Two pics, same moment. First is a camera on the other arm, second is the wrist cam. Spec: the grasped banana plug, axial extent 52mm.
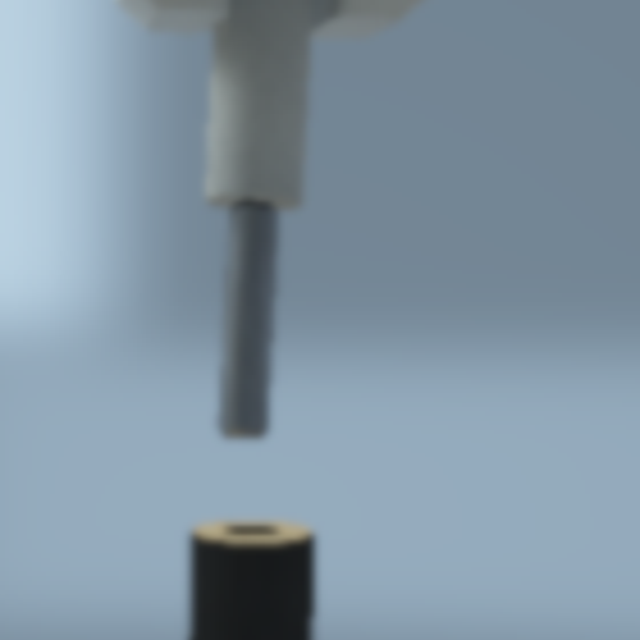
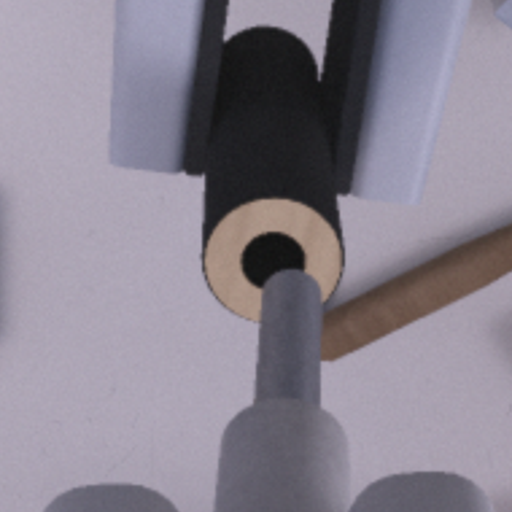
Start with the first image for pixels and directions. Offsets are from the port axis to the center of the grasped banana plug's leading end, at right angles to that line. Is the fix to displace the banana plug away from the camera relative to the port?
Yes

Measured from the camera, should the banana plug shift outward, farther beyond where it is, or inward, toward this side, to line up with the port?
Outward

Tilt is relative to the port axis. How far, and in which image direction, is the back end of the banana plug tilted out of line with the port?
2° to the right

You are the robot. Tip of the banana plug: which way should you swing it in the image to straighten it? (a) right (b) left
a

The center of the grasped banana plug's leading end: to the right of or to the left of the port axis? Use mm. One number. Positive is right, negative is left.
-0.9

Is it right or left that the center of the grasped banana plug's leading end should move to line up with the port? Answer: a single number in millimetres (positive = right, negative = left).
0.9

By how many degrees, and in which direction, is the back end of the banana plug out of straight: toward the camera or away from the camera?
6°, away from the camera

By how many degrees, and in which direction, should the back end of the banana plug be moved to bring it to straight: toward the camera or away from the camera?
6°, toward the camera
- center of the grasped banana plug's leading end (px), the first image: (242, 438)
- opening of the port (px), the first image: (252, 531)
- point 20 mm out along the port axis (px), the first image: (255, 276)
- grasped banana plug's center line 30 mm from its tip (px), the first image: (262, 40)
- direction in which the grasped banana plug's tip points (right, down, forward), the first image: [-0.05, 0.99, 0.11]
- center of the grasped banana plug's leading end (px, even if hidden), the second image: (292, 290)
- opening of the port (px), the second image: (273, 261)
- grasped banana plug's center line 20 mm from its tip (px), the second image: (283, 472)
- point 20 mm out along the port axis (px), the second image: (280, 397)
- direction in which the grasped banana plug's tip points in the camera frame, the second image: [0.03, -0.47, 0.88]
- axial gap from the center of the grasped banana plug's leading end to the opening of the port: 7.6 mm
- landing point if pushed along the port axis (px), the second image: (288, 245)
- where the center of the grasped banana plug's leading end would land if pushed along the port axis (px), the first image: (241, 534)

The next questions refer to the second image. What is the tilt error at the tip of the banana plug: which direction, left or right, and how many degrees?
Right, 3°

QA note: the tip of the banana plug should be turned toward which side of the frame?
Left
